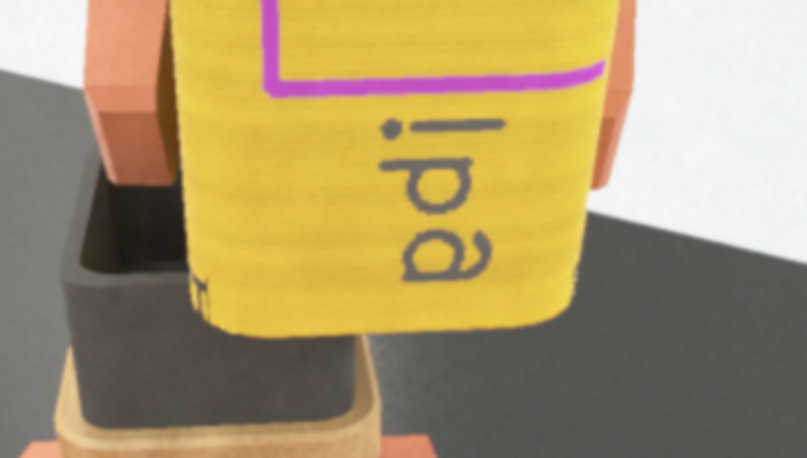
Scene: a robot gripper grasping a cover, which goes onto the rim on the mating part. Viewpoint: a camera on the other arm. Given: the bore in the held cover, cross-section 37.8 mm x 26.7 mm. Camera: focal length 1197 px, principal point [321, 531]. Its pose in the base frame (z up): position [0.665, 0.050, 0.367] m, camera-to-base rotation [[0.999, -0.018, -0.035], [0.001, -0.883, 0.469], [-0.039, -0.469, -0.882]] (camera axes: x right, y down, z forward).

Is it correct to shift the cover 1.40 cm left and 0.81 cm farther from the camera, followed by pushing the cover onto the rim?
No. Tilt the cover's back end 3° farther from the camera, pivoting on its leading end. Then make that move, and push it straight on.

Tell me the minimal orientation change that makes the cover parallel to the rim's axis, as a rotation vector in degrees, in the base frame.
[-3, -1, 0]

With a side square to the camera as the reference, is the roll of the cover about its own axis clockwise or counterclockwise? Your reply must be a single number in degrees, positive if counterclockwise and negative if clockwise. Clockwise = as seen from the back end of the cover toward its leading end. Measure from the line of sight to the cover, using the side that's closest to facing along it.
7

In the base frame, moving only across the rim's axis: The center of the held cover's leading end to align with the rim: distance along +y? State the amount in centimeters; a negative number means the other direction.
0.69

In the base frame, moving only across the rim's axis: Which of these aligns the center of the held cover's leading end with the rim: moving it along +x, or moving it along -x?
-x

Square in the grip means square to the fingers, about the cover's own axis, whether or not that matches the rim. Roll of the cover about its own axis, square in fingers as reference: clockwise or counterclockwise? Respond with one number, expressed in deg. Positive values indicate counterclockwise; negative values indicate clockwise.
9

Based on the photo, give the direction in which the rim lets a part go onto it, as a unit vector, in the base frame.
[-0.03, -0.42, -0.91]
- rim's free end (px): [209, 199]
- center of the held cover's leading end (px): [362, 213]
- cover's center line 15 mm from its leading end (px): [367, 40]
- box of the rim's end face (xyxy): [54, 131, 360, 288]
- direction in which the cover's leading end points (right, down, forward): [-0.01, 0.76, 0.65]
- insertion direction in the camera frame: [0.01, 0.80, 0.60]
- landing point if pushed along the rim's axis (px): [362, 230]
